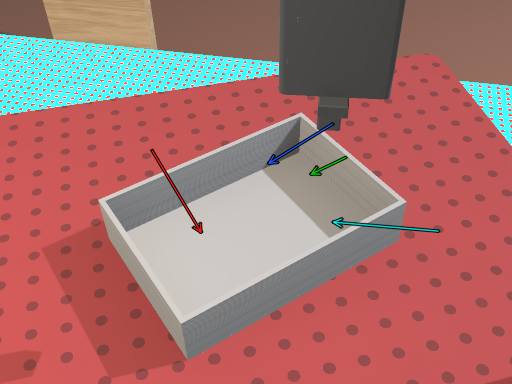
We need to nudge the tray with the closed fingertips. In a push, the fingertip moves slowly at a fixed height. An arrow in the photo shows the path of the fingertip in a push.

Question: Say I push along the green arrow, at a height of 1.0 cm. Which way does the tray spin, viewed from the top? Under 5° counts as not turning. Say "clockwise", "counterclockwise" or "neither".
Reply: neither
